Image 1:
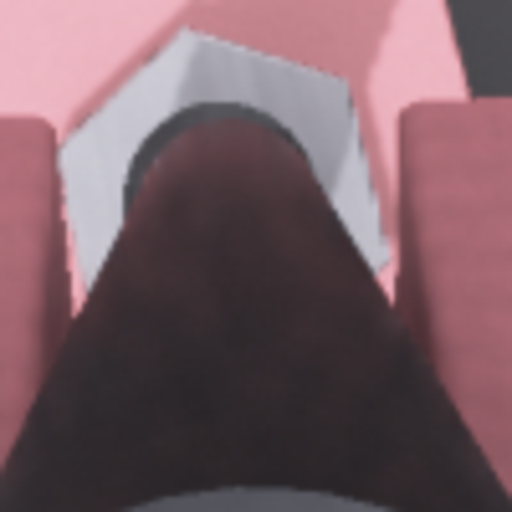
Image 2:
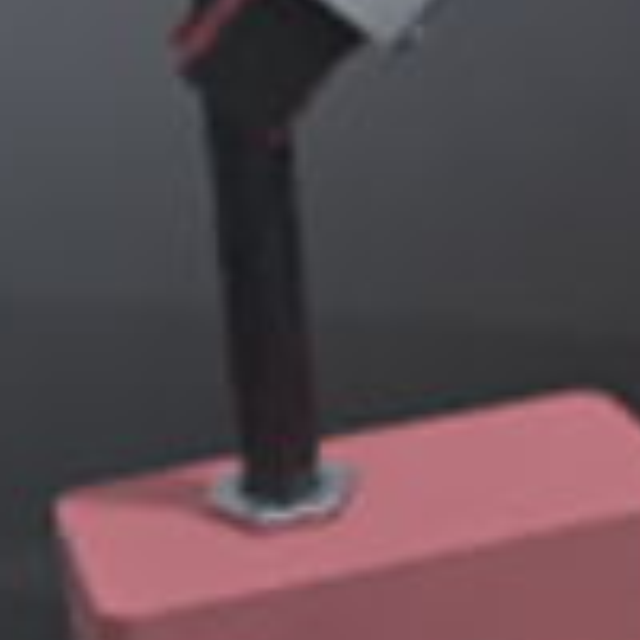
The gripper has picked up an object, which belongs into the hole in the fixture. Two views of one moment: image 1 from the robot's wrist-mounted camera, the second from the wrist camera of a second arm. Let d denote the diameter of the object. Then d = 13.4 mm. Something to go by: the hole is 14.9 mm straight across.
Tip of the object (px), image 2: (280, 462)

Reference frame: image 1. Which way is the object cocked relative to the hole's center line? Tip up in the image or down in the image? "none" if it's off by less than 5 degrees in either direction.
none
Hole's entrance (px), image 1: (221, 205)
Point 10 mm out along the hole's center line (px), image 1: (222, 218)
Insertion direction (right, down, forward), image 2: [0.08, 0.92, 0.38]
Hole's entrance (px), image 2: (280, 482)

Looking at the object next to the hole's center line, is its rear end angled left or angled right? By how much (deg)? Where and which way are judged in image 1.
0 degrees
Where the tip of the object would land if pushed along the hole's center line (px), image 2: (281, 481)
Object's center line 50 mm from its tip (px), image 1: (234, 315)

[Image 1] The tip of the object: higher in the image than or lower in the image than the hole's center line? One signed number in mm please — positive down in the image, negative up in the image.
+0.3
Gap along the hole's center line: 3.4 mm
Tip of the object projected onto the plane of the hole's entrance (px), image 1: (229, 210)
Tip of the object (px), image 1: (230, 214)
